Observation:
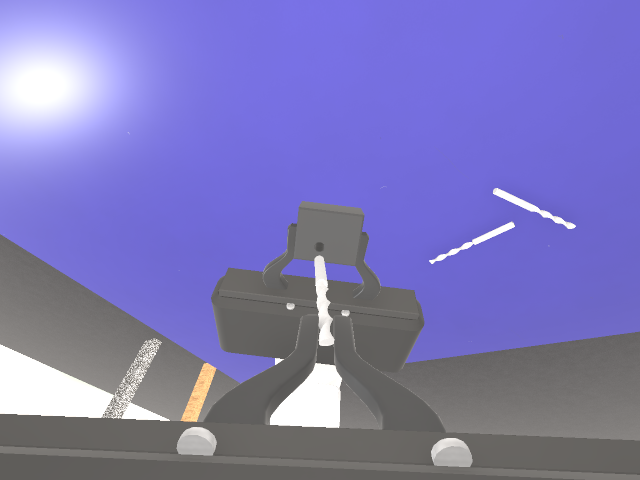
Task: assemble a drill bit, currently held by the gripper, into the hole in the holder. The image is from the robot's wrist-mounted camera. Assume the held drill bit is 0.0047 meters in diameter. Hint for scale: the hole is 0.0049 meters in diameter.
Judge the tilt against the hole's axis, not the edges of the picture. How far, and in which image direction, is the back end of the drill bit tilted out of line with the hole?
4° to the right
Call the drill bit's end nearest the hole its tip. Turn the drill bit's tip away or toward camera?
toward
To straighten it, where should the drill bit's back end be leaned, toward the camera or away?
It should be leaned away from the camera.
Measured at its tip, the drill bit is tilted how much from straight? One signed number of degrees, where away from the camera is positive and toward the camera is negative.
+2°
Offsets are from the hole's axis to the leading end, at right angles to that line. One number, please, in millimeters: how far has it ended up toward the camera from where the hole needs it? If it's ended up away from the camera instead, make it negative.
-3 mm
